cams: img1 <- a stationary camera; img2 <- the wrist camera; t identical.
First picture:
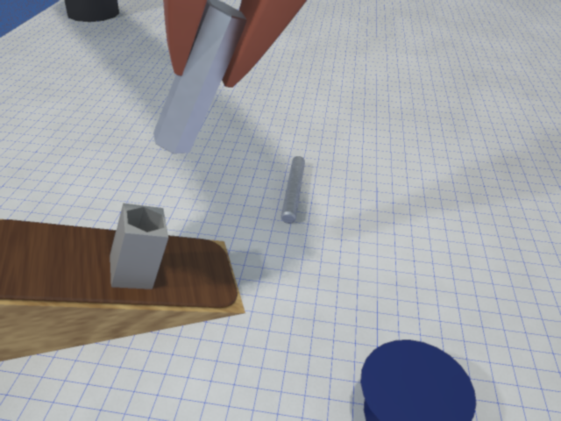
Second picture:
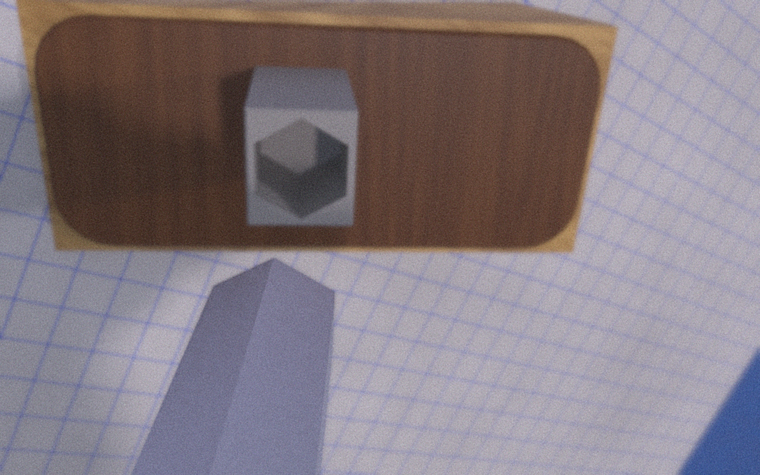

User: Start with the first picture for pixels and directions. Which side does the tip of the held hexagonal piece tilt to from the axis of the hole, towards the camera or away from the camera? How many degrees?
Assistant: towards, 1°
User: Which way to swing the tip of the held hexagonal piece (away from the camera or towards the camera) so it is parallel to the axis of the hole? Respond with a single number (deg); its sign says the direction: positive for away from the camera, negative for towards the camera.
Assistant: 1
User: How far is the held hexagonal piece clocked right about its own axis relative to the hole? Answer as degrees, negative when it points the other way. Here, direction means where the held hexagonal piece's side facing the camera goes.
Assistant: 0
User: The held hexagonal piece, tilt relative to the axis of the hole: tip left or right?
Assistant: left
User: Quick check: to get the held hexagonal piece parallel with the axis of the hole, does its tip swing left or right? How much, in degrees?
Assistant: right, 6°
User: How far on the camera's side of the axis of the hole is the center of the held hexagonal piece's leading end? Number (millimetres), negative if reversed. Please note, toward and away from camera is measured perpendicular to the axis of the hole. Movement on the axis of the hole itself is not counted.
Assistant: -6.7
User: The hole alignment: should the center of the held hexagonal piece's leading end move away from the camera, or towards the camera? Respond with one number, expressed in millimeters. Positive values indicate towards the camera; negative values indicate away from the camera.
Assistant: 6.7
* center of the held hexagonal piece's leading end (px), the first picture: (171,143)
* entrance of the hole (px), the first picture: (145,219)
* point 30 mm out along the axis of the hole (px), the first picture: (161,161)
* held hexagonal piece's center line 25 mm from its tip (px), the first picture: (193,90)
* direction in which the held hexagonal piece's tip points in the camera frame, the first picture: [-0.44, 0.77, 0.47]
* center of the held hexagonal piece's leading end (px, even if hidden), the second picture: (275,315)
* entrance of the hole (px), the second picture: (301,170)
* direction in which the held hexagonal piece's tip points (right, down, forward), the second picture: [0.00, -0.43, 0.90]
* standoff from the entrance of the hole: 35.4 mm
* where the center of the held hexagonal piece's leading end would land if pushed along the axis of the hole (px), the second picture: (281,203)
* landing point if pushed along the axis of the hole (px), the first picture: (151,211)
